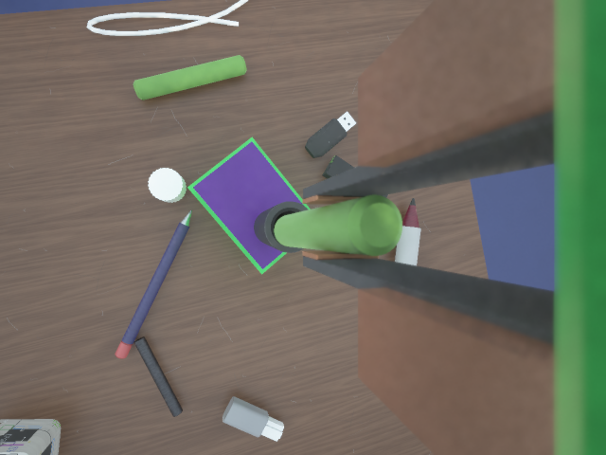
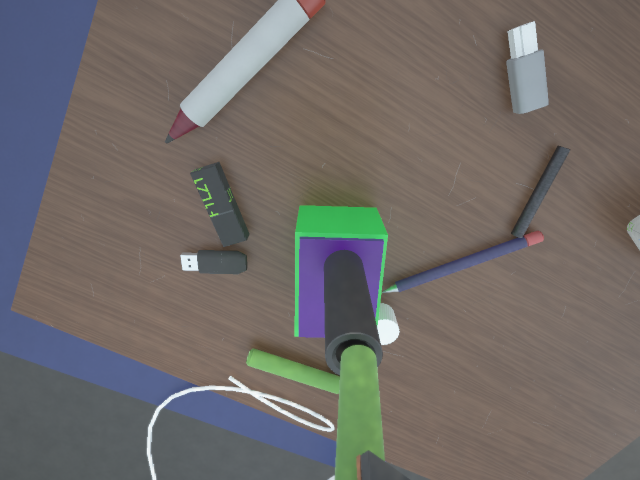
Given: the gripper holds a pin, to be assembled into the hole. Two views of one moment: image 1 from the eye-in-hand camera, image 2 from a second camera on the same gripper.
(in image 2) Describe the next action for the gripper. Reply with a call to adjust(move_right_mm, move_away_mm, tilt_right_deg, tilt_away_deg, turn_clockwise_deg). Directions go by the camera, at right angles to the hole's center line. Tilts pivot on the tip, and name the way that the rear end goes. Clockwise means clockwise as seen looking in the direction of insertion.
adjust(-1.8, 0.4, 4, 3, 0)
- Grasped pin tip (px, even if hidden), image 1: (288, 230)
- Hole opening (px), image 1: (290, 227)
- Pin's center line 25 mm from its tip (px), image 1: (305, 229)
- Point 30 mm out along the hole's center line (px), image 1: (304, 227)
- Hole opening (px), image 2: (354, 356)
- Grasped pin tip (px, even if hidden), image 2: (358, 356)
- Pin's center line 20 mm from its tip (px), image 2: (359, 394)
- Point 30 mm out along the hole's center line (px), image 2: (361, 421)
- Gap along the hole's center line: 1 mm
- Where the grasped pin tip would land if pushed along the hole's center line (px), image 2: (358, 355)
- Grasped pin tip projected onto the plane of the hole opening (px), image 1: (288, 230)

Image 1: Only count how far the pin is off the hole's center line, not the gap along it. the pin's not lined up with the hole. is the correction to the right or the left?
to the right
